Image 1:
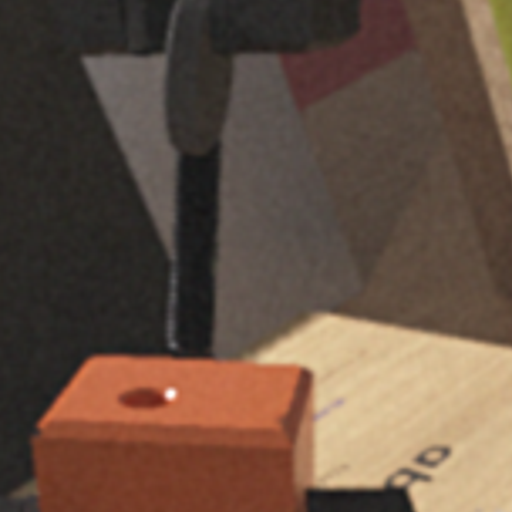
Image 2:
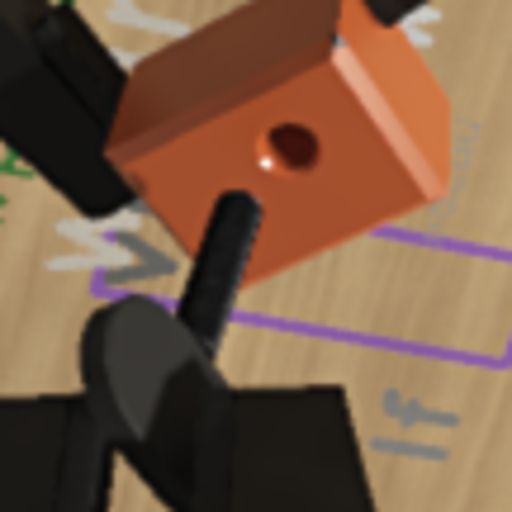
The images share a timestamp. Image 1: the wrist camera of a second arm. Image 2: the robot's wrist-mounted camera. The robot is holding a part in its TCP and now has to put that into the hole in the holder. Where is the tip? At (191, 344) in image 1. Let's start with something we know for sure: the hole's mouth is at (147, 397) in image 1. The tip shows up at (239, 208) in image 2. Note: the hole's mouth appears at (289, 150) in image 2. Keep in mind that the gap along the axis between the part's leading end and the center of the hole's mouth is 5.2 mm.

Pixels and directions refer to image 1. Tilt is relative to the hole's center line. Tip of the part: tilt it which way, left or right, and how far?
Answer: 4.1° to the right
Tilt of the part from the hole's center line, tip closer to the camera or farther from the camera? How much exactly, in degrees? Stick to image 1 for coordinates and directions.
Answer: Farther, 3.0 deg
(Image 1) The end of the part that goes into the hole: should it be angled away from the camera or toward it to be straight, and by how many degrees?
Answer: Toward the camera, 3.0°
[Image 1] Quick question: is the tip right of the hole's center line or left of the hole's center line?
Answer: Right
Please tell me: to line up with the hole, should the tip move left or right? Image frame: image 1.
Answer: Left
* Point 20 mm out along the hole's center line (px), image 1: (133, 172)
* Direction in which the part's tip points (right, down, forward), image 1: [-0.08, 0.89, 0.45]
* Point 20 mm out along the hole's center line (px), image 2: (265, 303)
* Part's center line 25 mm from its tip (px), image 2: (165, 424)
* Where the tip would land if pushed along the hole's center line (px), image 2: (246, 171)
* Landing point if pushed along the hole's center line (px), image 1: (194, 399)
